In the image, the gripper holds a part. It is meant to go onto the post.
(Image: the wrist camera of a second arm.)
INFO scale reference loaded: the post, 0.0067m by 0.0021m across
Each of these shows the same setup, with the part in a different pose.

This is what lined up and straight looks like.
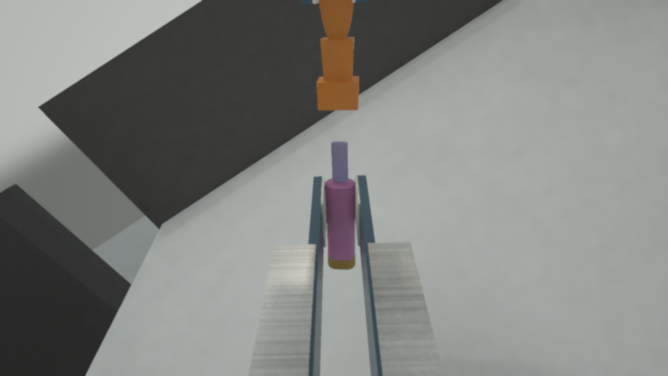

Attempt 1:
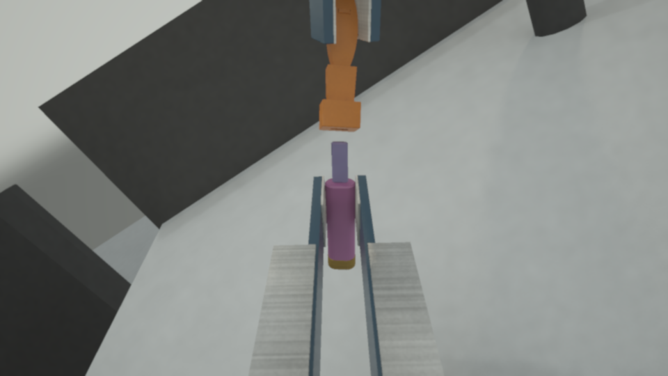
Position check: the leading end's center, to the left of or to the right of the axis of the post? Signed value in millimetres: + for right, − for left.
0.0
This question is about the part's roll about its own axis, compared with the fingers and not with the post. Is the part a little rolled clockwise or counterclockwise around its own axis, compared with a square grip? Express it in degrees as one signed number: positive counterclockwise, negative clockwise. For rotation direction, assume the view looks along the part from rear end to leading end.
-3
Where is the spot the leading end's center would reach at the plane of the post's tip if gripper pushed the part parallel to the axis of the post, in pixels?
(339, 141)
